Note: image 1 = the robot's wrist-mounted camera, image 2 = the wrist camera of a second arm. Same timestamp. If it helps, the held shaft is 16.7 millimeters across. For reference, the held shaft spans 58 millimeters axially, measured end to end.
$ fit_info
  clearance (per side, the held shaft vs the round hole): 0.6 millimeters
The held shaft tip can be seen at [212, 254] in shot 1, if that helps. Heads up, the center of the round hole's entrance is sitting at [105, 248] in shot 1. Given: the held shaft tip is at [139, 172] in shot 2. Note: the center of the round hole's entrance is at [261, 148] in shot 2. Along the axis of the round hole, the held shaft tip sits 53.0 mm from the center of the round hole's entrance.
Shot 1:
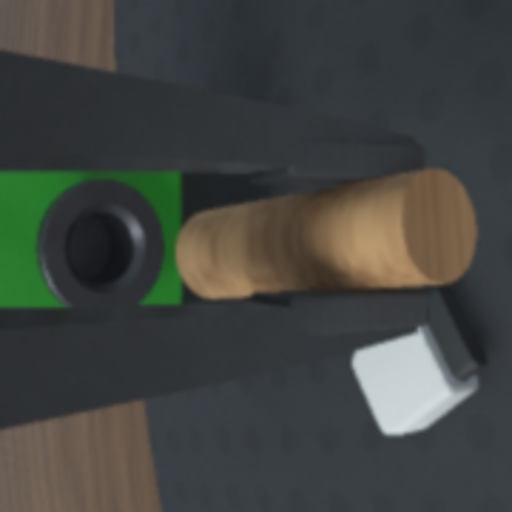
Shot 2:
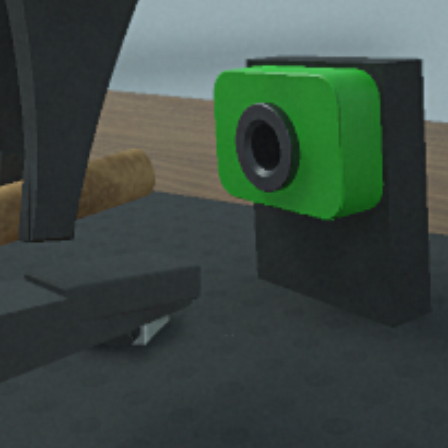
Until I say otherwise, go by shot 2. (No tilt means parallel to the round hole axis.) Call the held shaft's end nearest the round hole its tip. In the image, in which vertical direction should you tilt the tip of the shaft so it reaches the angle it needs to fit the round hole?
Down
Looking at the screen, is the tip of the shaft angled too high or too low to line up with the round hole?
Too high
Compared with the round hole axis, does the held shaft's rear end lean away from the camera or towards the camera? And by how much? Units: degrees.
Towards, 4°
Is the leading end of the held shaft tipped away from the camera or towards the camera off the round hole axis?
Away
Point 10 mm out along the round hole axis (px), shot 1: [121, 249]
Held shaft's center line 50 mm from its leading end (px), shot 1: [402, 230]
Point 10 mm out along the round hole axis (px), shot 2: [240, 152]
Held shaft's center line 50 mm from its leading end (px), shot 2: [3, 215]
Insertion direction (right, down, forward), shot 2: [0.78, -0.10, 0.62]
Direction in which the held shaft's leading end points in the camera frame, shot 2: [0.71, -0.18, 0.68]
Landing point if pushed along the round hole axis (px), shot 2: [261, 148]
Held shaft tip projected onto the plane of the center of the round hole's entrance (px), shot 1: [106, 248]
